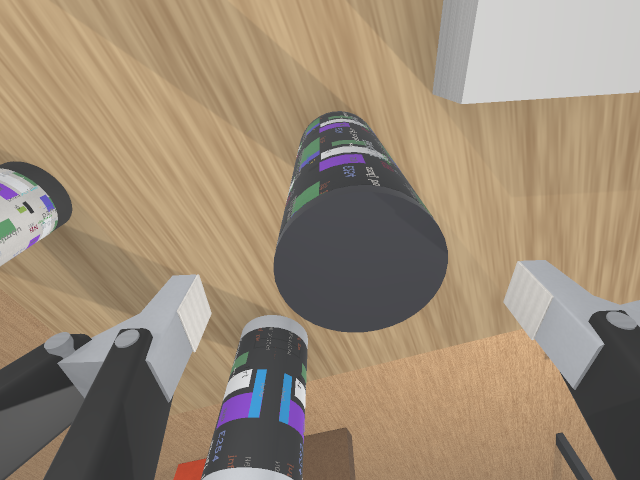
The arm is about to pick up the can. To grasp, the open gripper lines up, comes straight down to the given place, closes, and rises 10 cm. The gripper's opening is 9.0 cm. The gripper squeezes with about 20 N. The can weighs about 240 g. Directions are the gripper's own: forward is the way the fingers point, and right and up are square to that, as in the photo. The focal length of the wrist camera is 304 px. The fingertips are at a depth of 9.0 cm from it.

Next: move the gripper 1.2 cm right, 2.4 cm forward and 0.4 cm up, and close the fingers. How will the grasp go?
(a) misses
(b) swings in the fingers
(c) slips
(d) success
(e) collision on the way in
d

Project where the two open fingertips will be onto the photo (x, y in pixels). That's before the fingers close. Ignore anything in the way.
(256, 240) and (509, 229)

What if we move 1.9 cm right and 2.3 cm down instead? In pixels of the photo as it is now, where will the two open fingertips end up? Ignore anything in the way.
(276, 343) and (548, 333)

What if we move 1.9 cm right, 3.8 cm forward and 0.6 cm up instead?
(280, 215) and (512, 204)

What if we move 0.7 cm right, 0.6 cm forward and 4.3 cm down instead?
(255, 367) and (488, 360)
